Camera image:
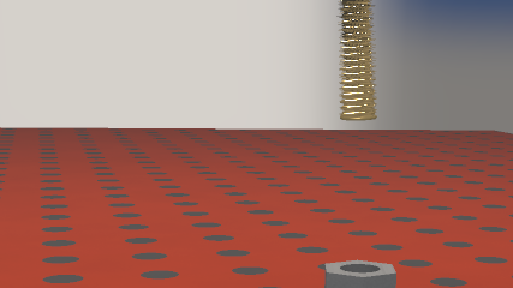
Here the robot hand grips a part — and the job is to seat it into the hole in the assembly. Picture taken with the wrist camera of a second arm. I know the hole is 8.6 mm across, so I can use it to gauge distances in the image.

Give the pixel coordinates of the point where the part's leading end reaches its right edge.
(377, 118)
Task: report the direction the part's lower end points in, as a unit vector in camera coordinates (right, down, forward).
[0.02, 0.95, 0.31]
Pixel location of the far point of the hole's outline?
(360, 264)
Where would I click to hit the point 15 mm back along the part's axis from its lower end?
(356, 43)
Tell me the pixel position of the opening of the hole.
(360, 268)
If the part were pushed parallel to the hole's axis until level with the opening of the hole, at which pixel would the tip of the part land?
(355, 265)
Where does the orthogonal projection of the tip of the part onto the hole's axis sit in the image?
(363, 119)
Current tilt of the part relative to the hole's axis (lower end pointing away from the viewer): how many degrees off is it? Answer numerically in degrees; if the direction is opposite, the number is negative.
2
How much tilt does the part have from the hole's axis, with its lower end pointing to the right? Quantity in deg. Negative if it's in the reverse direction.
3
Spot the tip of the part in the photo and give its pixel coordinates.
(358, 118)
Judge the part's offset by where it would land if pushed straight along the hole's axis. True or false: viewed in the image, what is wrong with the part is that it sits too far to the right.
False
